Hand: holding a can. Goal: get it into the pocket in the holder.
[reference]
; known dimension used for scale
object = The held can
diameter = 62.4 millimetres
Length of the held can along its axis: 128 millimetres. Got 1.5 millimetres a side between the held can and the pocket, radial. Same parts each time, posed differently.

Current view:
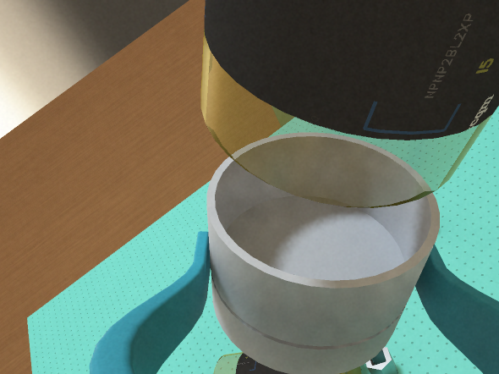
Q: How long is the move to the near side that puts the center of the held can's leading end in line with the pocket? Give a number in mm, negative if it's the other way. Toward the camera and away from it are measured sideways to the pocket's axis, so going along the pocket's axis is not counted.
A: -9.4
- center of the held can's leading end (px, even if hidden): (330, 116)
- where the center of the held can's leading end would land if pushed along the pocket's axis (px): (313, 217)

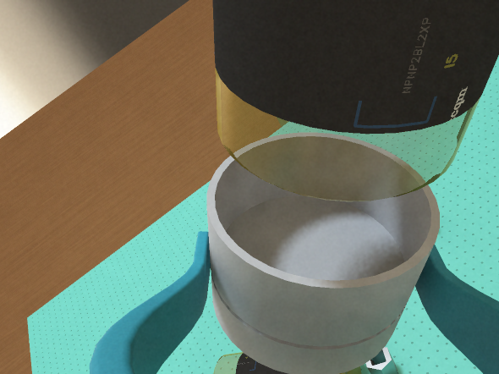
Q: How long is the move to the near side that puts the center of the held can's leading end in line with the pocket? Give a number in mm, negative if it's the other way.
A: 0.0
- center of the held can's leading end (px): (333, 129)
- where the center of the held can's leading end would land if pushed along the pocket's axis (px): (321, 197)
